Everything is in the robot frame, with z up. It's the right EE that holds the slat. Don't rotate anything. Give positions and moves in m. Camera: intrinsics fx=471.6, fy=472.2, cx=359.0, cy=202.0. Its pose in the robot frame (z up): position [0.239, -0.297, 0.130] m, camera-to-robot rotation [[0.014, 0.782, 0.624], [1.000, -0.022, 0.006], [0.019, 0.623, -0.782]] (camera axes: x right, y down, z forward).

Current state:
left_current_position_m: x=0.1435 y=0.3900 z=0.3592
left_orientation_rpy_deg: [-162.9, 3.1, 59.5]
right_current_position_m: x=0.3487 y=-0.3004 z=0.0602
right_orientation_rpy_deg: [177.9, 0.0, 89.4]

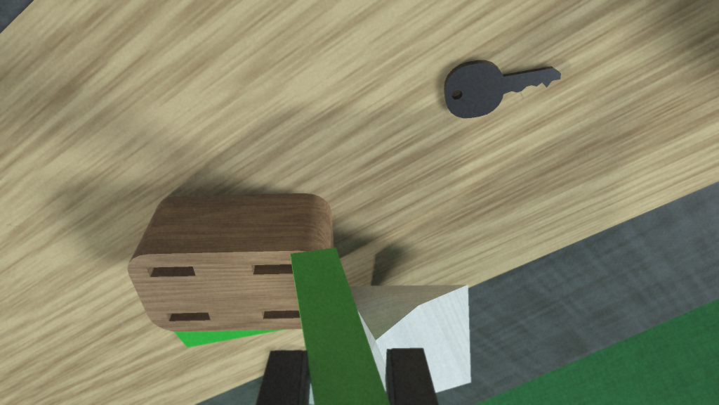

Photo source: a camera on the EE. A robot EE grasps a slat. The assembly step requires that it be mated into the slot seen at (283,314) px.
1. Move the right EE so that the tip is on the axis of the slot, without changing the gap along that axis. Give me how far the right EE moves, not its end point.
x=0.0416 y=-0.0166 z=0.0000
